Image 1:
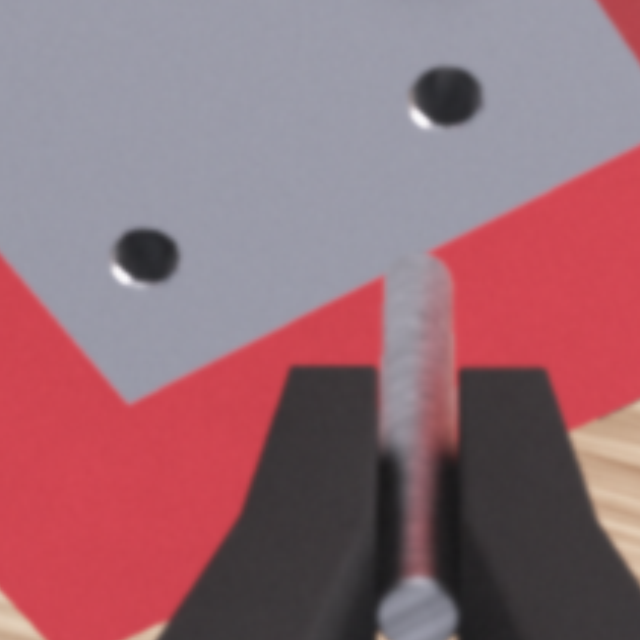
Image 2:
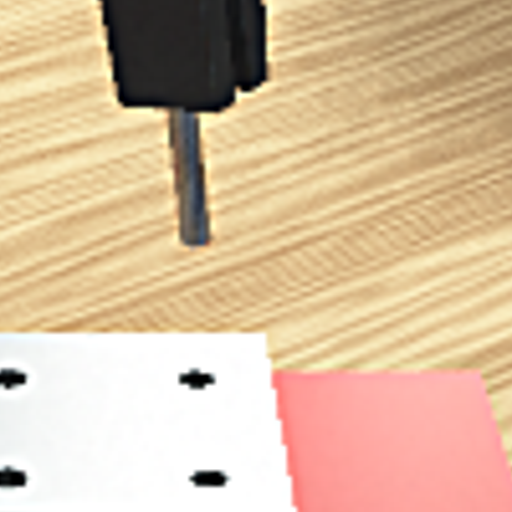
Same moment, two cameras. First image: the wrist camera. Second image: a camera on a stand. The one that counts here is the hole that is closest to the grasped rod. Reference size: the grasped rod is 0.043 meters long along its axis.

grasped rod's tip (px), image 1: (417, 281)
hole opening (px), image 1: (446, 98)
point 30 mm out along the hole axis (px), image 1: (444, 319)
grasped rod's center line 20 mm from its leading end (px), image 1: (417, 418)
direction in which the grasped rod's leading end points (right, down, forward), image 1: [0.06, -0.35, 0.93]
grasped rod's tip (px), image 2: (196, 242)
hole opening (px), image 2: (197, 379)
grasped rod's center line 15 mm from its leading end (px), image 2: (186, 152)
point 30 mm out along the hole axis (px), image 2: (203, 211)
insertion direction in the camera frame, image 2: [-0.02, 0.93, 0.37]
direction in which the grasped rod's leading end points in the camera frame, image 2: [0.11, 0.95, 0.28]
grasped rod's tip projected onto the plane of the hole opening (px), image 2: (191, 384)
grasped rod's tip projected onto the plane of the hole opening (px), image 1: (422, 98)
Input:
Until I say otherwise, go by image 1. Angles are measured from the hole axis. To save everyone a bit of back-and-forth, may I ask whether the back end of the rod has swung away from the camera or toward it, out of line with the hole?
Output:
Toward
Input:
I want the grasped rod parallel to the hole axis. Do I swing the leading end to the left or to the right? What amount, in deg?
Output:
1° right
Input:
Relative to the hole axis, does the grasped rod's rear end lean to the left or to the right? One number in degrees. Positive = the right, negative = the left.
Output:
1
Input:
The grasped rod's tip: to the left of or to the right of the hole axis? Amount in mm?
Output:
2 mm left
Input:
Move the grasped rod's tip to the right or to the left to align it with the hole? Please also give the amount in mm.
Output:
2 mm right
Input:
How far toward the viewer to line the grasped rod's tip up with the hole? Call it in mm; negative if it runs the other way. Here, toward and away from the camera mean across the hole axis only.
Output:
0
